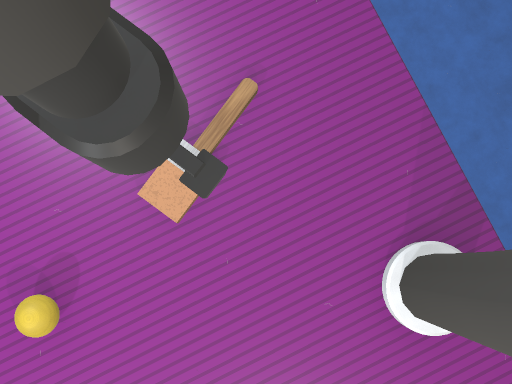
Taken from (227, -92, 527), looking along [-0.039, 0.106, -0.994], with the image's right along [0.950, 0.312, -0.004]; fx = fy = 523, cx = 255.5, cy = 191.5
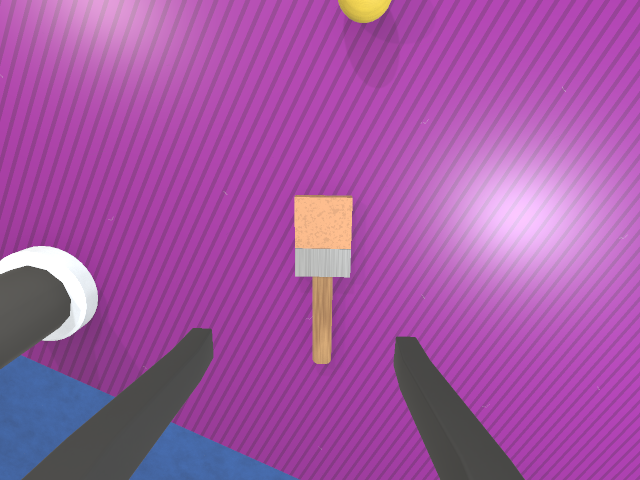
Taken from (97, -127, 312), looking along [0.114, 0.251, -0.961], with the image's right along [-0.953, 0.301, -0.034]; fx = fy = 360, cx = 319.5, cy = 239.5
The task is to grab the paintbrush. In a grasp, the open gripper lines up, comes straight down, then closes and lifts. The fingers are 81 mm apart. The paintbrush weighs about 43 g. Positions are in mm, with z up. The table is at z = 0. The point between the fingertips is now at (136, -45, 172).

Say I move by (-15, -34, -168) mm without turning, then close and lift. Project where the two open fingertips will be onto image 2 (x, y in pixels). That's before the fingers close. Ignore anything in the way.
(275, 199) and (368, 202)

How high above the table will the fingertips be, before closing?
4 mm

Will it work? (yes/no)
yes
